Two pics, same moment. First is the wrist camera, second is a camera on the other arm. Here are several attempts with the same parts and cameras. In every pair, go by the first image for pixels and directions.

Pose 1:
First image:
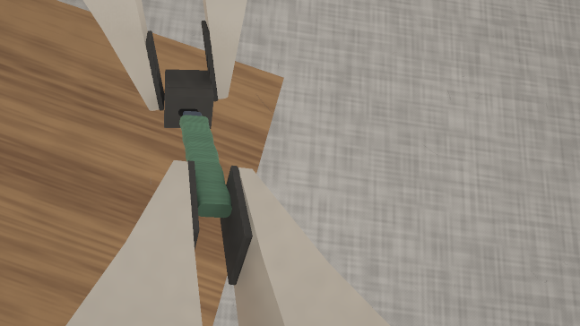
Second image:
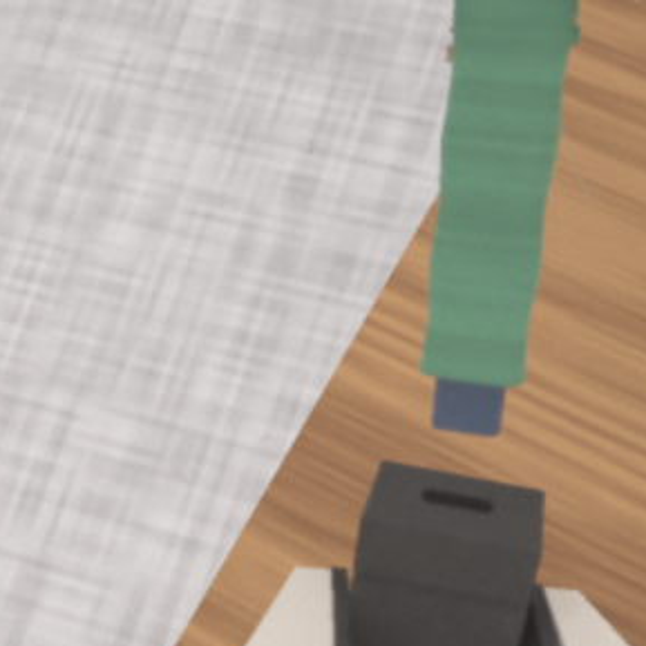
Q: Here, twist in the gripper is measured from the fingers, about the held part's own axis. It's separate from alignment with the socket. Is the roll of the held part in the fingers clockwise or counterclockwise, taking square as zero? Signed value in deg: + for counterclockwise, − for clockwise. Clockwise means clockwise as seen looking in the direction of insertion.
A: 0
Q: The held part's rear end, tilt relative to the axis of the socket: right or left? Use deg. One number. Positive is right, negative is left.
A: 4
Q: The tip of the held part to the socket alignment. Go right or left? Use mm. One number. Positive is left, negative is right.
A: 1.1
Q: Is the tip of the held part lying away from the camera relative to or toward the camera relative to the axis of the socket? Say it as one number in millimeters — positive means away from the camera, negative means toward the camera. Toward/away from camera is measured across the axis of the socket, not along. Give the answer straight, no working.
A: -3.7
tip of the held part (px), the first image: (192, 114)
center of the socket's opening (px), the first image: (188, 112)

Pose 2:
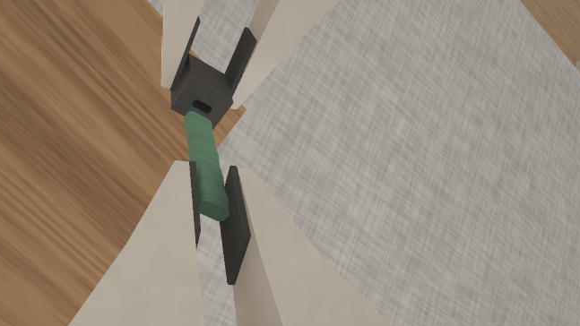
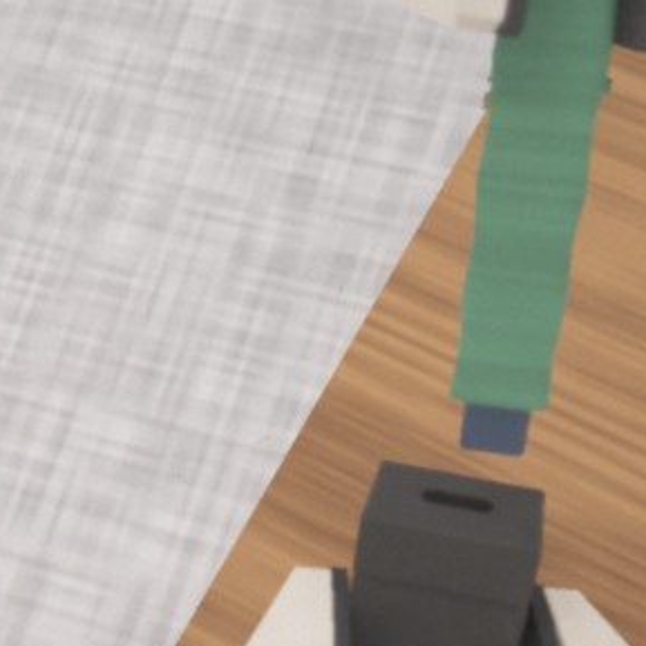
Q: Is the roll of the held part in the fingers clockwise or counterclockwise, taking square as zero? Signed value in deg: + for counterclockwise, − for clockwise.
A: -25
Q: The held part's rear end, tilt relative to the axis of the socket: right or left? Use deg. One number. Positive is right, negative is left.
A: 2
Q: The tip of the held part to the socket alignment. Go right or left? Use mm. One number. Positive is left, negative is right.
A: -2.0
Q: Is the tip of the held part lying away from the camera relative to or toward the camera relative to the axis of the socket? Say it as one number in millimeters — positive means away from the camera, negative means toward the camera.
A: -0.7
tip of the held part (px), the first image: (196, 113)
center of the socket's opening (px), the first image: (202, 106)

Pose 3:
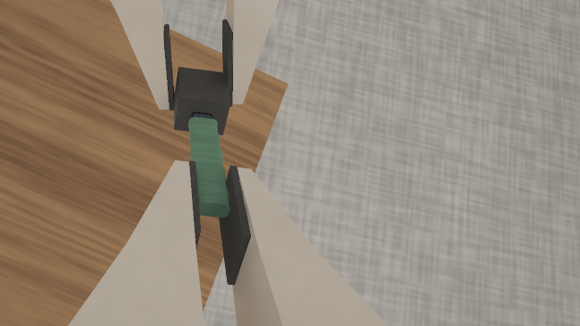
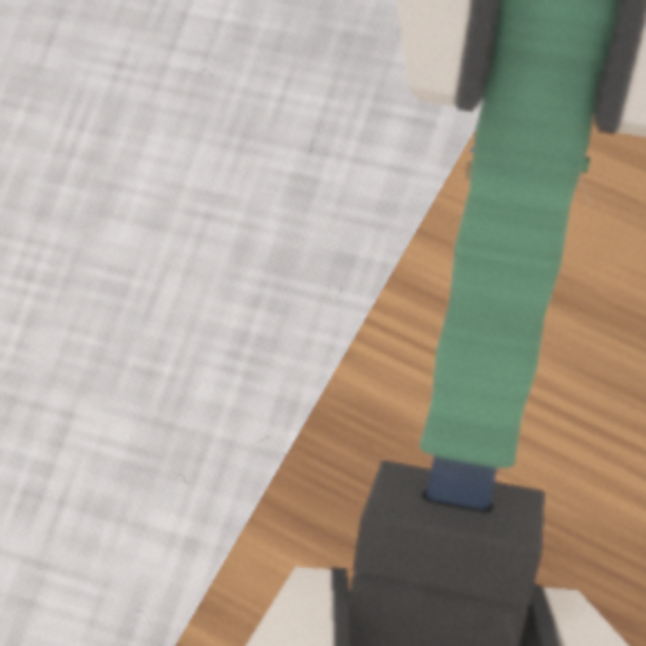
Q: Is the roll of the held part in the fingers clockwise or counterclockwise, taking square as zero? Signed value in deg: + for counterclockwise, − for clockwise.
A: 0
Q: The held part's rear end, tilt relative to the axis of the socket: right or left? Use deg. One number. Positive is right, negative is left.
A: 0
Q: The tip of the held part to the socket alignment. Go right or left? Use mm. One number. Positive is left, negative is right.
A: 0.0
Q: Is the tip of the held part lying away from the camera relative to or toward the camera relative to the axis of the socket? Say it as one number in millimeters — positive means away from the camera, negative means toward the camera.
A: 0.0
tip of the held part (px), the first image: (201, 116)
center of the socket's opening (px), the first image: (201, 116)
